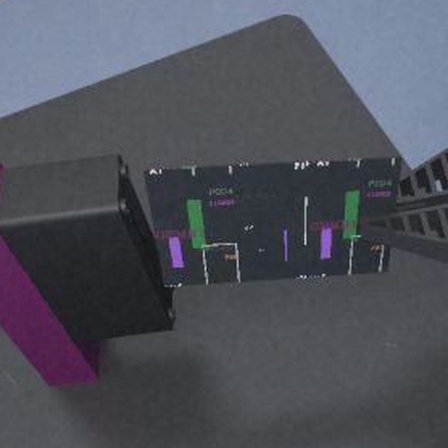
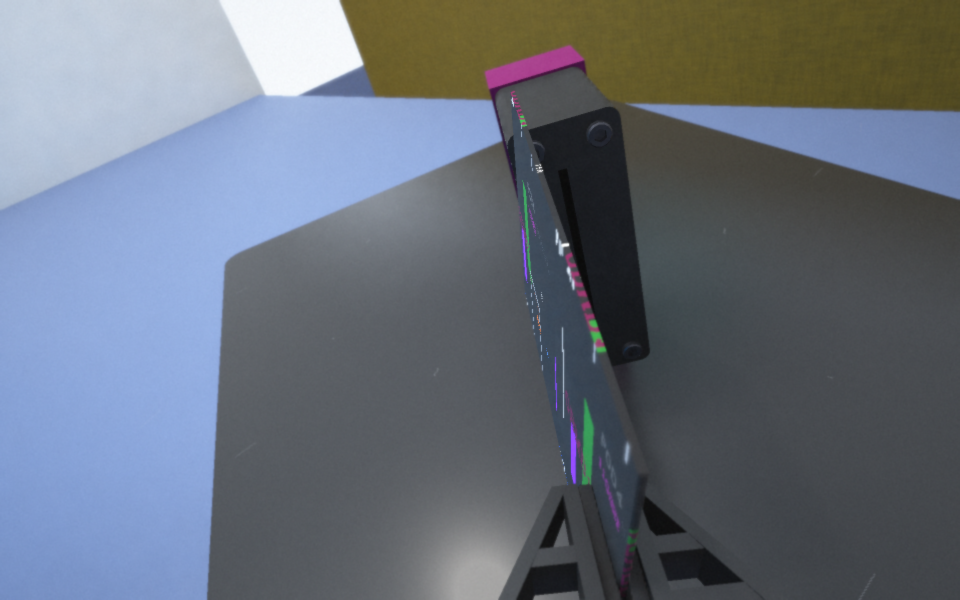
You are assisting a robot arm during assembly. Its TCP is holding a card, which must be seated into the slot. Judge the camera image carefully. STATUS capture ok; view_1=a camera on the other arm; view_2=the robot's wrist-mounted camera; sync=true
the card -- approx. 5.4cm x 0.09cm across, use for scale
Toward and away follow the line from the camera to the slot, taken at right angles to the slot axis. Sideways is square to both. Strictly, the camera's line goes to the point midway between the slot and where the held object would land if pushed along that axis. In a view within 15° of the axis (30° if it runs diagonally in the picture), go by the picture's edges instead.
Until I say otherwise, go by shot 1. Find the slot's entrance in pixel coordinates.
[148, 252]
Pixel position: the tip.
[154, 232]
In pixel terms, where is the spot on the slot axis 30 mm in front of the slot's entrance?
[225, 242]
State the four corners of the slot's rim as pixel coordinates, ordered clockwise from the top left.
[127, 203], [165, 290], [165, 294], [128, 208]
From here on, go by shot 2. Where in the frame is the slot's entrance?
[581, 262]
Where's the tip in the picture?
[520, 205]
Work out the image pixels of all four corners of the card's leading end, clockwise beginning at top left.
[510, 97], [514, 97], [527, 287], [524, 288]
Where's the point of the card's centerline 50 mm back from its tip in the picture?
[562, 364]
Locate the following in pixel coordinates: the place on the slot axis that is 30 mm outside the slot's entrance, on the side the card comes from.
[607, 331]
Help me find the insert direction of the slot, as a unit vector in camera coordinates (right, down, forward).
[-0.05, -0.57, 0.82]
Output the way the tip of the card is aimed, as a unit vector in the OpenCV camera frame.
[-0.08, -0.66, 0.75]
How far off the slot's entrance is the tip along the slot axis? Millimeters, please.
8.8 mm
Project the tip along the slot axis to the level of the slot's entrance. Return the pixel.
[516, 190]
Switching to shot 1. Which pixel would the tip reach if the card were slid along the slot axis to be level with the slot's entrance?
[129, 235]
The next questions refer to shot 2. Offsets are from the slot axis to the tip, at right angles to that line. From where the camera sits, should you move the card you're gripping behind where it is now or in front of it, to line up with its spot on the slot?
Behind
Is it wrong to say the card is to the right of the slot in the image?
Yes
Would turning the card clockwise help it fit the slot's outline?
No.
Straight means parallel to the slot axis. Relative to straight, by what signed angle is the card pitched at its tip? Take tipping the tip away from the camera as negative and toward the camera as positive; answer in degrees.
+7°
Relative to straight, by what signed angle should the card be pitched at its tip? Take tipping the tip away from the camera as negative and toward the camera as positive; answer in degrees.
-7°
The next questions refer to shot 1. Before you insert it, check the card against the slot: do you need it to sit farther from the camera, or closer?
Farther
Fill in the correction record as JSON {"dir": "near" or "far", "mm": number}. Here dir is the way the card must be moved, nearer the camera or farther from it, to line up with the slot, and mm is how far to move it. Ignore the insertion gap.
{"dir": "far", "mm": 27.5}
